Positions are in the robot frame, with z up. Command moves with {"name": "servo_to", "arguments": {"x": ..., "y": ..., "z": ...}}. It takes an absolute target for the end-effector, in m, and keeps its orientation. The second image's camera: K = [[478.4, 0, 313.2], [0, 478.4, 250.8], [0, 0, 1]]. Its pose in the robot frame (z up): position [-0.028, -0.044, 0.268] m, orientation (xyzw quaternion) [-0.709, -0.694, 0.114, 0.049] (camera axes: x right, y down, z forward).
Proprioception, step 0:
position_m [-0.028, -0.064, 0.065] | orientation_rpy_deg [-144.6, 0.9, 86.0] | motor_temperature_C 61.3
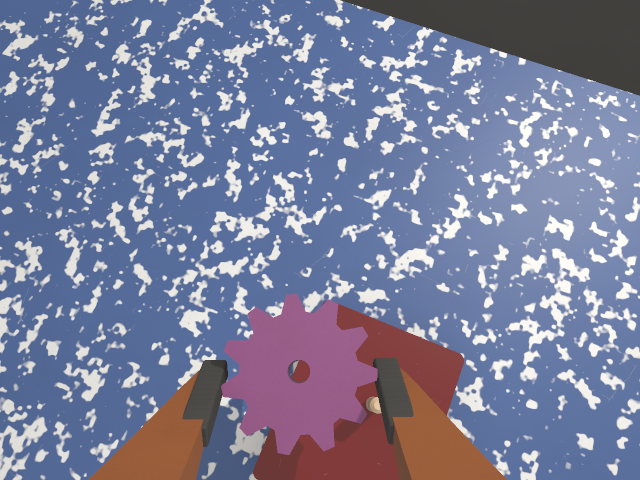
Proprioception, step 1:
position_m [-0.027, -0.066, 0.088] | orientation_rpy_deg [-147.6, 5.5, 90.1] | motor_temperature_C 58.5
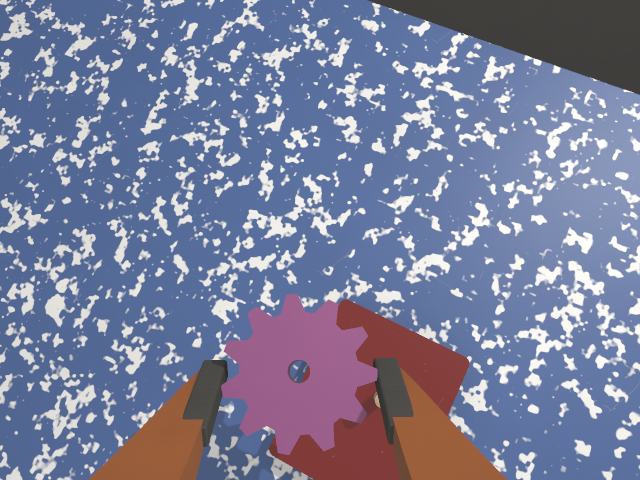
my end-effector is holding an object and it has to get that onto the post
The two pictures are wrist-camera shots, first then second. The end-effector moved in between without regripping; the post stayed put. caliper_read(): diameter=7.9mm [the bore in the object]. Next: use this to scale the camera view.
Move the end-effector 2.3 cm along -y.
{"name": "servo_to", "arguments": {"x": -0.027, "y": -0.089, "z": 0.088}}
